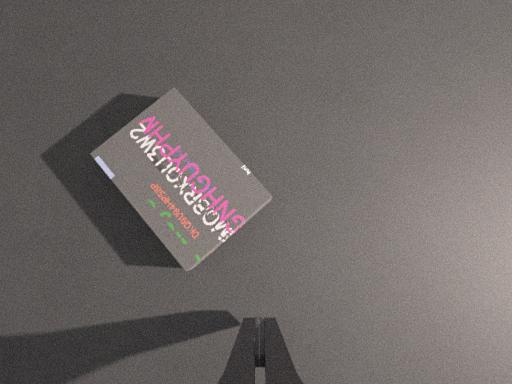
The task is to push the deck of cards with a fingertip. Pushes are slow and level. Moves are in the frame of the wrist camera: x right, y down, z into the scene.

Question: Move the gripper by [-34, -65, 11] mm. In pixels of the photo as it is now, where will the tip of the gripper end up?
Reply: [199, 200]

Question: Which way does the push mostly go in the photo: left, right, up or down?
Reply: up

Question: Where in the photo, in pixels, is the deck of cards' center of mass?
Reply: [183, 177]

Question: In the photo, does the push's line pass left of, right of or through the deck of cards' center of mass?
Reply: Through it

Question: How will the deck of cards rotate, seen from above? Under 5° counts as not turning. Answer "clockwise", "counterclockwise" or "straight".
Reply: straight

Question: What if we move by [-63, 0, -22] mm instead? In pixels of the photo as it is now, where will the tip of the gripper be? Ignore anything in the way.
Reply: [125, 342]

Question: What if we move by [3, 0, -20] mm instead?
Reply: [267, 340]
